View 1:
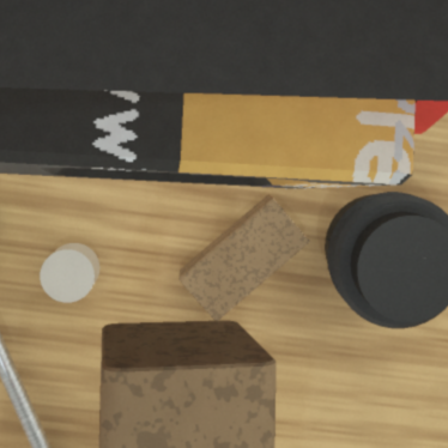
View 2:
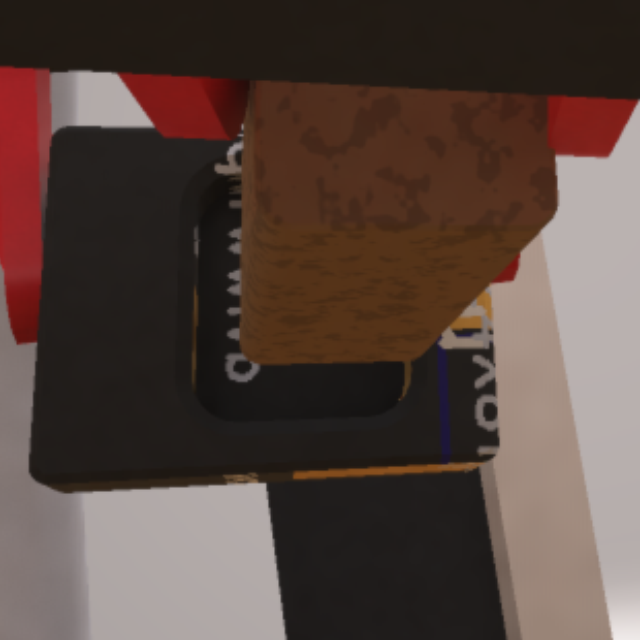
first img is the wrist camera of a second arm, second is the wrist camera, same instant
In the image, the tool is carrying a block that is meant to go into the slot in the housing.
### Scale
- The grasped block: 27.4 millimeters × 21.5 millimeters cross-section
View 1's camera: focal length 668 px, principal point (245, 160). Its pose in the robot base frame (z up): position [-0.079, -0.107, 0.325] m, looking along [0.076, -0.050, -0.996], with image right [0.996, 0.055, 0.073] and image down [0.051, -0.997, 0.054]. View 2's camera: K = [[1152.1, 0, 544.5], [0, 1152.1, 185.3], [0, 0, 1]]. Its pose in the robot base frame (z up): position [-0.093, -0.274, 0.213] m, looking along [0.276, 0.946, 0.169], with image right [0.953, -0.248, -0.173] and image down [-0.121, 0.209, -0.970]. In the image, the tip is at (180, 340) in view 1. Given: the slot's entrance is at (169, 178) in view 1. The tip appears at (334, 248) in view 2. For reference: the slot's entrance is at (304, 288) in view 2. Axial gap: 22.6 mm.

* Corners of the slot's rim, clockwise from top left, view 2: (196, 166), (406, 168), (414, 412), (189, 422)
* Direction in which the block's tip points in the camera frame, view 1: [0.02, -1.00, 0.04]
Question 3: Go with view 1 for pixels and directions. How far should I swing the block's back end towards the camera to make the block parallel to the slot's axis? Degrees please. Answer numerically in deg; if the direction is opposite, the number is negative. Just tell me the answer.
+1
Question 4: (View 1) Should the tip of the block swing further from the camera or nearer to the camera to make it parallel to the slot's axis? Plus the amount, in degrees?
Further, 1°
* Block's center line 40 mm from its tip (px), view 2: (377, 131)
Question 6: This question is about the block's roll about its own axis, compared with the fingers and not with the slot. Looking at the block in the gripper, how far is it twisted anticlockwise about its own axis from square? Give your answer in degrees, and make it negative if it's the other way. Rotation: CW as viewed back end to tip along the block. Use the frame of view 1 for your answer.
+5
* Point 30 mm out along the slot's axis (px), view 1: (158, 396)
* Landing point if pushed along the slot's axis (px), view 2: (324, 292)
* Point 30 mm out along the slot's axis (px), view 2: (313, 225)
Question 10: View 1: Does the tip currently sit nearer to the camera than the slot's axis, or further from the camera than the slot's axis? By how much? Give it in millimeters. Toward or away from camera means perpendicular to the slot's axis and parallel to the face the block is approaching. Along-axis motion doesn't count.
Further, 1 mm
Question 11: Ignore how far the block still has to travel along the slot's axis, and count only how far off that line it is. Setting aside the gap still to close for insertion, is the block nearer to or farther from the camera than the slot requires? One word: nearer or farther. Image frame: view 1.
farther
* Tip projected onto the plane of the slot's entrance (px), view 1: (188, 179)
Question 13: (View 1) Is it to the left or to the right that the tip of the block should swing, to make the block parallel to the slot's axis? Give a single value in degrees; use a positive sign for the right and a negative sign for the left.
+2
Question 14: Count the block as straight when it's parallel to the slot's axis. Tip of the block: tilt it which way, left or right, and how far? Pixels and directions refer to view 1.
2° to the right
